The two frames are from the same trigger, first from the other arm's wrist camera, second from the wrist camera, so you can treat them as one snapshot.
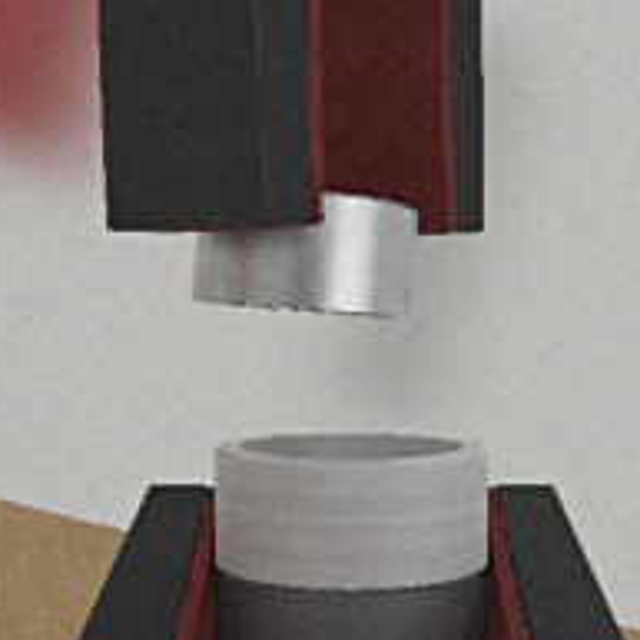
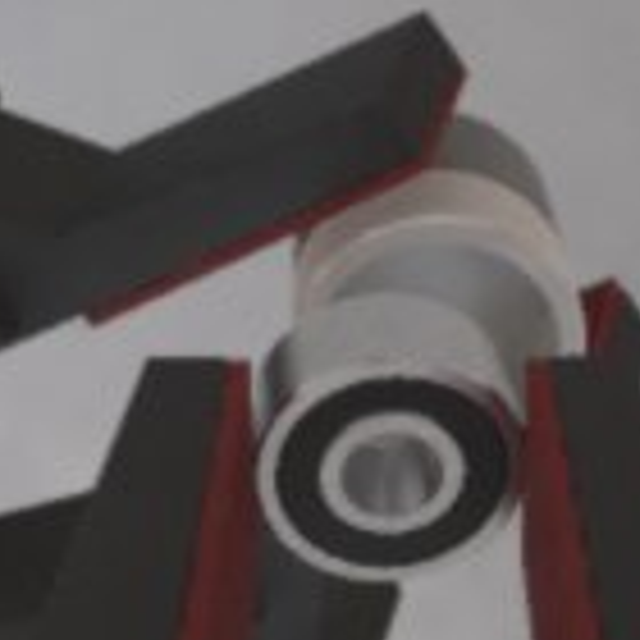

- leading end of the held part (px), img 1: [300, 309]
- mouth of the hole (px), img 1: [351, 445]
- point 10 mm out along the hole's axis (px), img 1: [351, 322]
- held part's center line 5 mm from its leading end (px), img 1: [305, 246]
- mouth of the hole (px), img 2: [437, 354]
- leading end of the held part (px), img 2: [381, 406]
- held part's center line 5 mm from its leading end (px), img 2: [387, 446]
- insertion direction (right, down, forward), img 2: [-0.02, -0.22, 0.97]
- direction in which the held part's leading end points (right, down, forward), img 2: [-0.08, -0.26, 0.96]
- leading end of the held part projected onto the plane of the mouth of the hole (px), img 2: [378, 333]
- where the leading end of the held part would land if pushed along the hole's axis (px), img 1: [300, 449]

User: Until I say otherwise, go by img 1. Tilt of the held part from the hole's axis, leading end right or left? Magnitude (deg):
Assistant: left, 4 degrees

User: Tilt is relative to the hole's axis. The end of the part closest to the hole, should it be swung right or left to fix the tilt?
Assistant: It should be swung right.

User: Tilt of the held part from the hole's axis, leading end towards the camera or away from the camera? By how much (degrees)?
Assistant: towards, 1 degree

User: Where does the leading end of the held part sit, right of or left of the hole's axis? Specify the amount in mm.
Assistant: left, 4.0 mm

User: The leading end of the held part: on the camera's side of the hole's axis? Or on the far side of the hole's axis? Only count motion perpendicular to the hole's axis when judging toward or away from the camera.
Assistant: camera's side

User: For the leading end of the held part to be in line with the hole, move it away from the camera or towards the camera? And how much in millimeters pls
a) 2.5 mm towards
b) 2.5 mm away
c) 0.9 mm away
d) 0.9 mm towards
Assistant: b

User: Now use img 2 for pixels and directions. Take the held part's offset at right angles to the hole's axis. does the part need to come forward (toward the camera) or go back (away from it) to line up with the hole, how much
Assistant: back, 2.2 mm

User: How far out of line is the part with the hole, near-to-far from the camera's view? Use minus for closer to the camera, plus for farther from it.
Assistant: -2.2 mm

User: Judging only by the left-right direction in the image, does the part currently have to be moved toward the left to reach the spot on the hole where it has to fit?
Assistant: No

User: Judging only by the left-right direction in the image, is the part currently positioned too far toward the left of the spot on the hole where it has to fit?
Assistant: Yes
